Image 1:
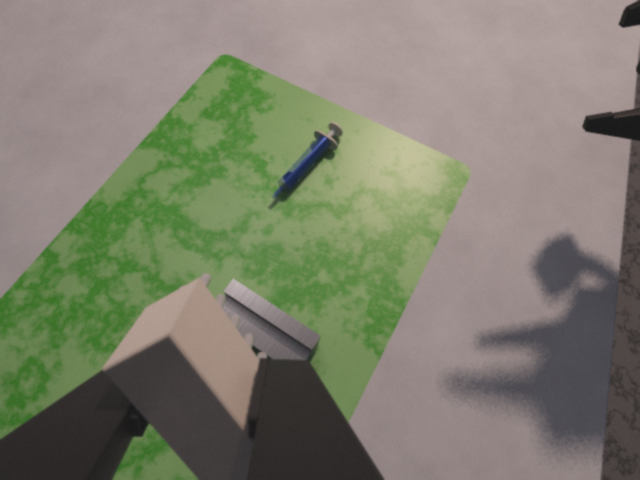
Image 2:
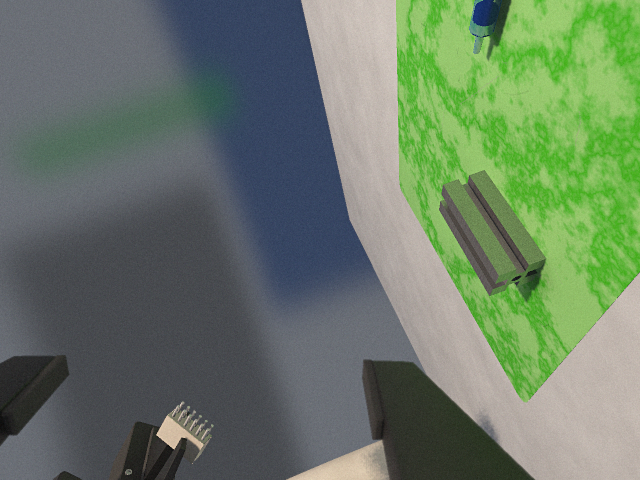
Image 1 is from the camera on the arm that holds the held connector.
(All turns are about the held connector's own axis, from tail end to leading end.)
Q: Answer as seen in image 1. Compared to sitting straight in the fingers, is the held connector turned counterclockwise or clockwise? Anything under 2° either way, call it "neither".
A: counterclockwise
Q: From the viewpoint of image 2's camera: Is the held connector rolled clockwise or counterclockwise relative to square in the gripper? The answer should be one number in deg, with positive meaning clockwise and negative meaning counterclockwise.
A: 30.8
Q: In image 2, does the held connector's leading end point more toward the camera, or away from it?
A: toward
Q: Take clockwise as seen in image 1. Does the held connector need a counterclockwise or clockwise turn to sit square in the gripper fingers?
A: clockwise
